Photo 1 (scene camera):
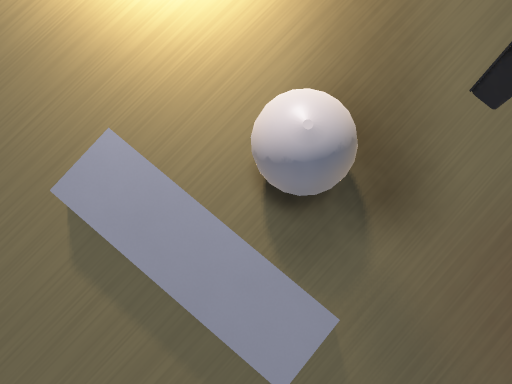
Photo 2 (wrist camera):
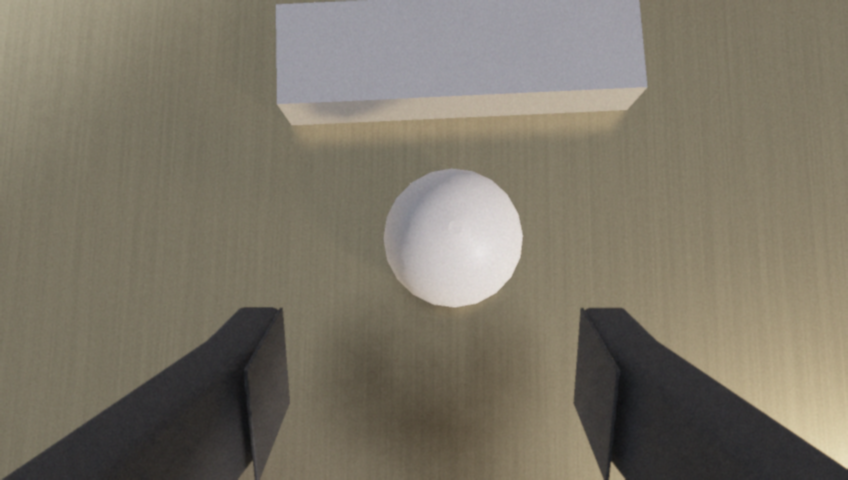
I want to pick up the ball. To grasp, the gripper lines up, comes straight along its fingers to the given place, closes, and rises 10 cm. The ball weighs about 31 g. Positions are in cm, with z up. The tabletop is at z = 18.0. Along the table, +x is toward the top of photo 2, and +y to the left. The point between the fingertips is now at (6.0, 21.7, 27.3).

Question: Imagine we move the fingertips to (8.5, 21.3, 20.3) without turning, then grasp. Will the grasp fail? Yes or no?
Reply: No
